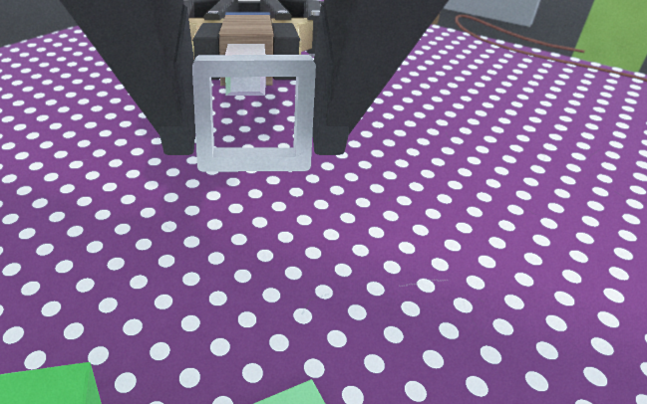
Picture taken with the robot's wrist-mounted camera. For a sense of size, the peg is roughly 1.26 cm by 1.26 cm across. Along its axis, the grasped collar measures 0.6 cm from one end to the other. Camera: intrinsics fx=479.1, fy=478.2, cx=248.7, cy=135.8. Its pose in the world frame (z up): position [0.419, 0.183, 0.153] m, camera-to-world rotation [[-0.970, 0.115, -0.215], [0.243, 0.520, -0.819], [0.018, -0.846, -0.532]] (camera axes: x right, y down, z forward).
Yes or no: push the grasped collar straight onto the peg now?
Yes. It's lined up and straight, so guide it straight on.
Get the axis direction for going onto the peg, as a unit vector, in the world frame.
[-0.25, -0.95, -0.17]
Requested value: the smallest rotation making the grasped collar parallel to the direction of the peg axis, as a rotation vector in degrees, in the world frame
[0, 0, -1]
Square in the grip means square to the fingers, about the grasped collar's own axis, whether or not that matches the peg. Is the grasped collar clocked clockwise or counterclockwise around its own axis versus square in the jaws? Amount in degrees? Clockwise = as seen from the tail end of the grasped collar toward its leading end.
0°
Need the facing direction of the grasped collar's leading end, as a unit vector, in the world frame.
[-0.24, -0.96, -0.16]
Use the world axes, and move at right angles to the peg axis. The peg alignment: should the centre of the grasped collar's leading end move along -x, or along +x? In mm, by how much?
+x, 3 mm
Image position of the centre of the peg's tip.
[245, 77]
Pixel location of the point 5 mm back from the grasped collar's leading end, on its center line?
[254, 117]
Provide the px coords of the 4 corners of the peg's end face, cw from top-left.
[230, 63], [260, 63], [259, 91], [231, 91]
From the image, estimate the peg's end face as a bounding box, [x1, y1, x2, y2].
[230, 63, 260, 91]
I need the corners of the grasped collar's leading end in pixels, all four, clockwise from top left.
[194, 54], [312, 54], [307, 160], [199, 161]
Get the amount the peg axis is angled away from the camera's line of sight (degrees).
16°
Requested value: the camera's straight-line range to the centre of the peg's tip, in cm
15.0 cm
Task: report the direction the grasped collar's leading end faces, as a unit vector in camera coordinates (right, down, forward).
[0.00, -0.39, 0.92]
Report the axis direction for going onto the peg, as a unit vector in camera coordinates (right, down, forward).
[0.01, -0.39, 0.92]
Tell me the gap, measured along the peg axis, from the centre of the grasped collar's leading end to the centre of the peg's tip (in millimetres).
29 mm
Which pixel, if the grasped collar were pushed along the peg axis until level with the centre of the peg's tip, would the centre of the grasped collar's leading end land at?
[253, 78]
